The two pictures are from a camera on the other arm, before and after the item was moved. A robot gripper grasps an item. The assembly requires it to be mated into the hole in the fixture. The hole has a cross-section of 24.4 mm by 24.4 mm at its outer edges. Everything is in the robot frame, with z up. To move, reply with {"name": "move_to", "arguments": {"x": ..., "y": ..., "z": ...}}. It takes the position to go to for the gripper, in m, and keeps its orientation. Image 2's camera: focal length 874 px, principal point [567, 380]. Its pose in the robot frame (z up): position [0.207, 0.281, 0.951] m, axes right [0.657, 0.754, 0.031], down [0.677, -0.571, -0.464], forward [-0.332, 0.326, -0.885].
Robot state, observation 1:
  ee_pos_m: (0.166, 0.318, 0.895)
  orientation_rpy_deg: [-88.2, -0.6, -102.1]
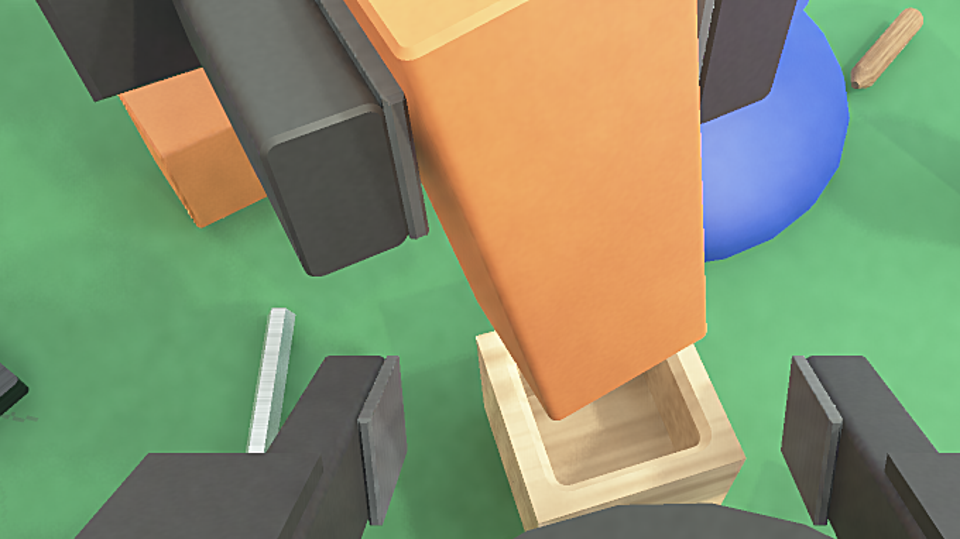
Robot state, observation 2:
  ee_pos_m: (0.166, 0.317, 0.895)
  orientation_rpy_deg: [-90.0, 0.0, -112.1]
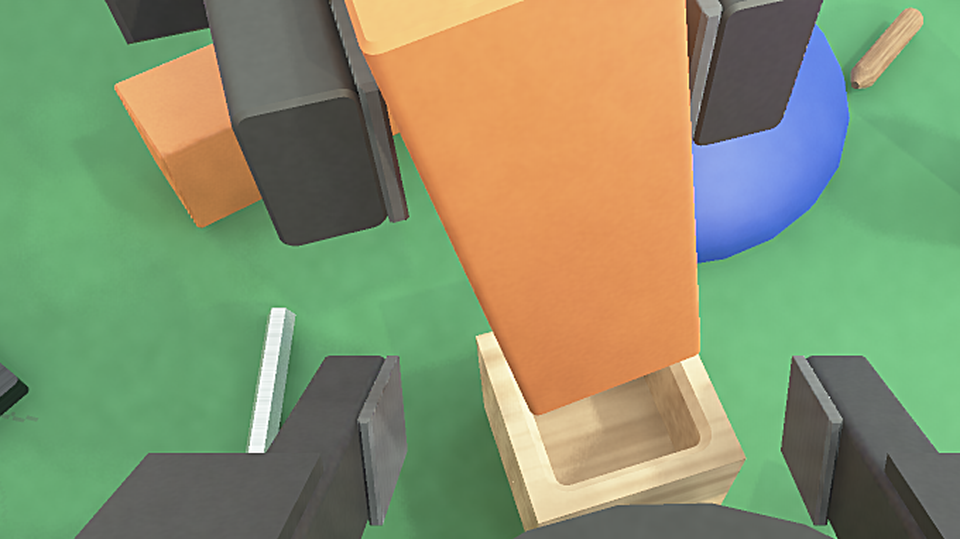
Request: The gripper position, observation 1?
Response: (0.166, 0.318, 0.895)

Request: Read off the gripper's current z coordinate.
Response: 0.895 m

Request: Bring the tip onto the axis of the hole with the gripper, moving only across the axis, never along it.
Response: {"name": "move_to", "arguments": {"x": 0.168, "y": 0.322, "z": 0.895}}
